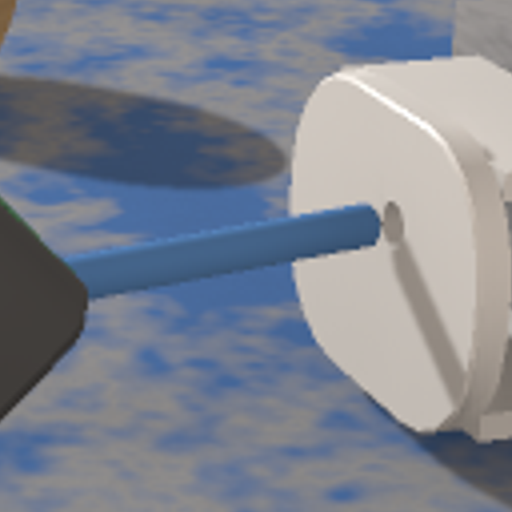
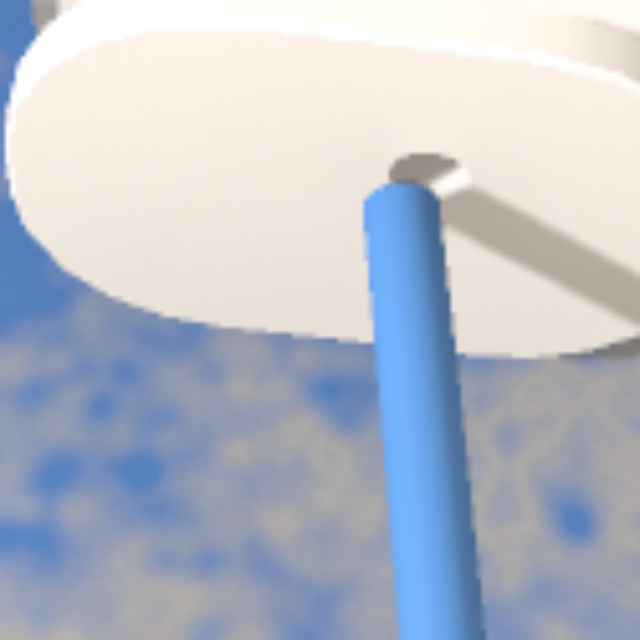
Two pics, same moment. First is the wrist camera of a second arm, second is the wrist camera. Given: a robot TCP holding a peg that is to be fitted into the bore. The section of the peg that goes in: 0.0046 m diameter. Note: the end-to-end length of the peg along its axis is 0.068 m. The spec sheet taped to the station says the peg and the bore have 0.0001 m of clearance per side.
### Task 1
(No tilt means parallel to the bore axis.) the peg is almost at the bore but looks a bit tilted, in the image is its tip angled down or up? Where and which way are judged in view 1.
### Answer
its tip is angled up.

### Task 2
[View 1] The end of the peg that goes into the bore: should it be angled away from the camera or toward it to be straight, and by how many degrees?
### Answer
Toward the camera, 8°

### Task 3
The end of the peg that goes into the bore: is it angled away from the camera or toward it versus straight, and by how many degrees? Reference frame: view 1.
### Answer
Away from the camera, 8°

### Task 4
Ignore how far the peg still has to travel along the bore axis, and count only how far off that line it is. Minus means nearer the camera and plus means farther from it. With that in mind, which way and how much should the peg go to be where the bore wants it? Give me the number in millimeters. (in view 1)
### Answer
-1.5 mm
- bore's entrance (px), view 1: (393, 225)
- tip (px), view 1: (371, 224)
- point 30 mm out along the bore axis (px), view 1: (121, 254)
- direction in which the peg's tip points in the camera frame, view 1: [0.90, -0.20, 0.39]
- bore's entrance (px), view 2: (429, 177)
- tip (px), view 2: (400, 199)
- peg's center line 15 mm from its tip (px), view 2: (421, 417)
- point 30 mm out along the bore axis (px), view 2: (386, 634)
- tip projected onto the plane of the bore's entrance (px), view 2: (402, 176)
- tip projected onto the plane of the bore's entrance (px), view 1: (386, 222)
